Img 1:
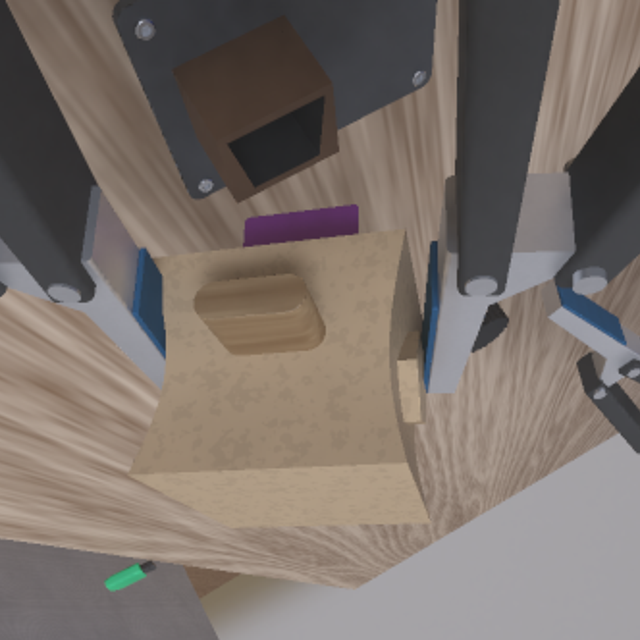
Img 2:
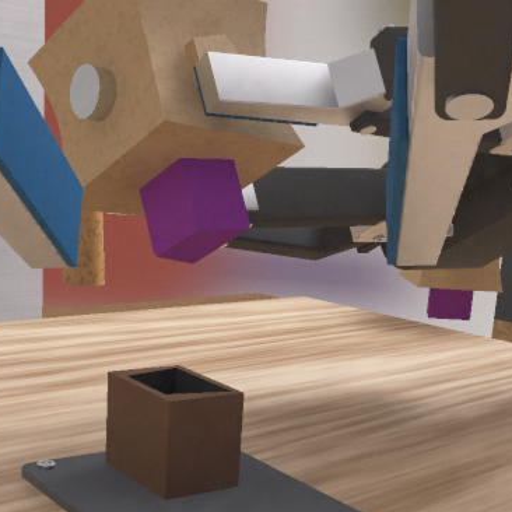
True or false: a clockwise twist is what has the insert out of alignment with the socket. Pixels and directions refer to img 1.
False
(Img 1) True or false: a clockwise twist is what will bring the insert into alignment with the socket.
True
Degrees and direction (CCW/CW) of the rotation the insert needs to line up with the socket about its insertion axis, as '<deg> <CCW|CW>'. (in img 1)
8 CW
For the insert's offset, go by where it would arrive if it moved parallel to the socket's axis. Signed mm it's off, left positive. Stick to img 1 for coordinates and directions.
5.3 mm
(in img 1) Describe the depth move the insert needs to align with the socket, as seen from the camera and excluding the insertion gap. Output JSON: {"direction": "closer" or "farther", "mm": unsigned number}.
{"direction": "farther", "mm": 12.3}
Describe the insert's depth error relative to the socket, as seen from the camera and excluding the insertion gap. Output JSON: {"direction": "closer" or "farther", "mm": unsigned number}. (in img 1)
{"direction": "closer", "mm": 12.3}
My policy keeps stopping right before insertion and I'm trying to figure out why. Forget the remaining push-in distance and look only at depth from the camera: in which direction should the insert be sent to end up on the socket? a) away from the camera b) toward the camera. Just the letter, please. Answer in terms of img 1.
a
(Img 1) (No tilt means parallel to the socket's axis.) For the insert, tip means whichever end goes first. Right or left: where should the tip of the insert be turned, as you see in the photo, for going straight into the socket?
left
